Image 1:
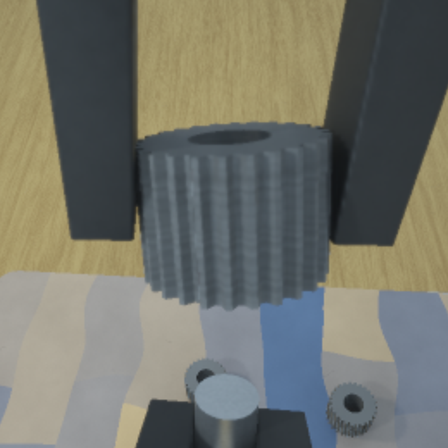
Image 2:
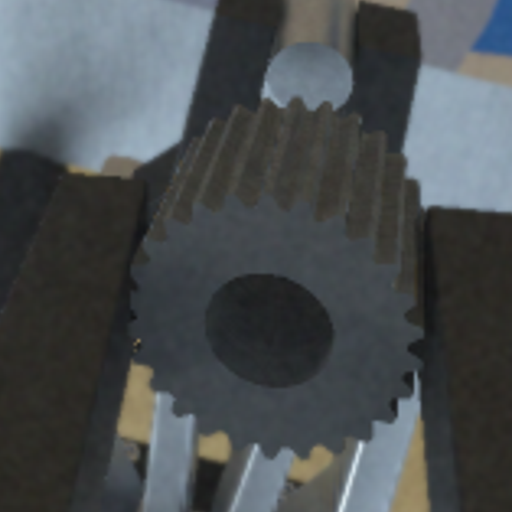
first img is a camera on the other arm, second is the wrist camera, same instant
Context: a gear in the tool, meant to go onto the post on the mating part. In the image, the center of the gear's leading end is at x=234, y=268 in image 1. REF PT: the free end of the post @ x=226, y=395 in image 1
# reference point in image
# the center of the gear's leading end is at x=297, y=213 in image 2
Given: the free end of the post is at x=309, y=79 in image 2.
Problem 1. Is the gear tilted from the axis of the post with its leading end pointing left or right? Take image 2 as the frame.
Right

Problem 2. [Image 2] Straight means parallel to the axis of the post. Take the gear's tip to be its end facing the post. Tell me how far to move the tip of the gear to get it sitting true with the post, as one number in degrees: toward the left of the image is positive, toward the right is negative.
4°
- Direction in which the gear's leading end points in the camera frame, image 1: [0.08, 0.94, 0.34]

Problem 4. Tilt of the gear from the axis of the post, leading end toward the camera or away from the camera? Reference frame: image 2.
Away
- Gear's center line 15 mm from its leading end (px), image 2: x=278, y=290
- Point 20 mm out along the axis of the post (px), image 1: x=231, y=307
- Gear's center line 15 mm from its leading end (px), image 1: x=231, y=179
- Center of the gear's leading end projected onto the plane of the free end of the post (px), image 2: x=310, y=84
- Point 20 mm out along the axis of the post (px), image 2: x=300, y=165
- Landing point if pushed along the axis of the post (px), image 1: x=228, y=398

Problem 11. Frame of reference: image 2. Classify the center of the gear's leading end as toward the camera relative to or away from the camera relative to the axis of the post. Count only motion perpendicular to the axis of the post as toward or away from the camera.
Away
